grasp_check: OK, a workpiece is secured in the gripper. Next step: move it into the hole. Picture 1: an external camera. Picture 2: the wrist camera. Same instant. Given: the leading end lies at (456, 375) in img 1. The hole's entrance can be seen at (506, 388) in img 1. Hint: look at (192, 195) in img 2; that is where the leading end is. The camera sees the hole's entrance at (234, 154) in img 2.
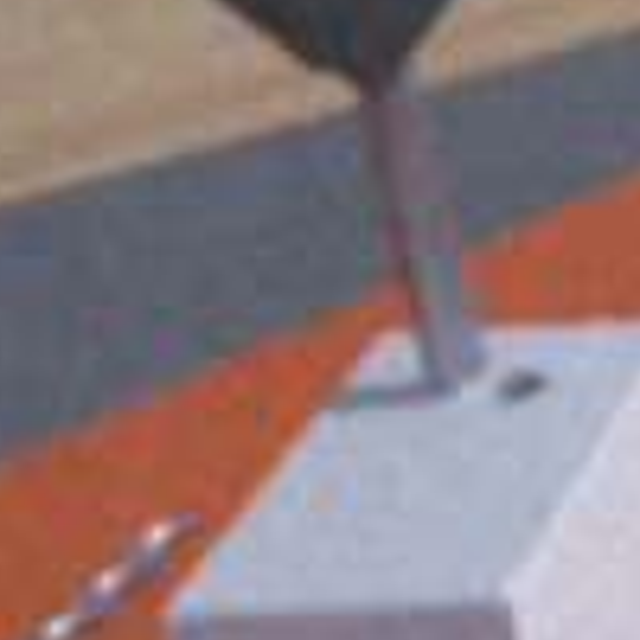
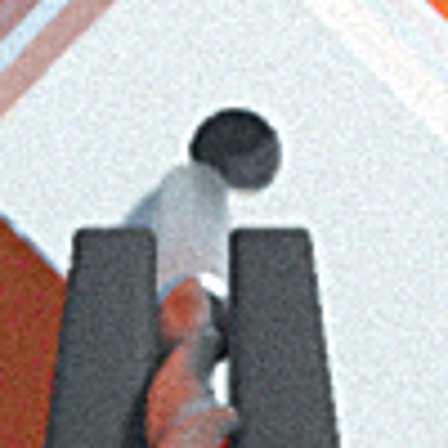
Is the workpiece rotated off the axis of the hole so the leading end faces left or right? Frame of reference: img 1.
right

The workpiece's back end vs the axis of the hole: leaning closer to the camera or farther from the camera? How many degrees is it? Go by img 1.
closer, 1°

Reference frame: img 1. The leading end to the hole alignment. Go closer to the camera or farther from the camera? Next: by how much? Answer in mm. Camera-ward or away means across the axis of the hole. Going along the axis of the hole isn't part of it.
closer, 1.3 mm
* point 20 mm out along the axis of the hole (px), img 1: (451, 110)
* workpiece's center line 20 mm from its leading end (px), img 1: (389, 101)
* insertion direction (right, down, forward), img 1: [0.09, 0.90, 0.42]
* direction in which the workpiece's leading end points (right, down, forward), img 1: [0.12, 0.89, 0.44]
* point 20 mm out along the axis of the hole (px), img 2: (239, 230)
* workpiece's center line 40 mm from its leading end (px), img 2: (192, 419)
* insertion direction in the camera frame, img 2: [0.00, -0.29, 0.96]
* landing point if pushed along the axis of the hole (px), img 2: (192, 191)
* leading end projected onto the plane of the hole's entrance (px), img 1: (459, 389)
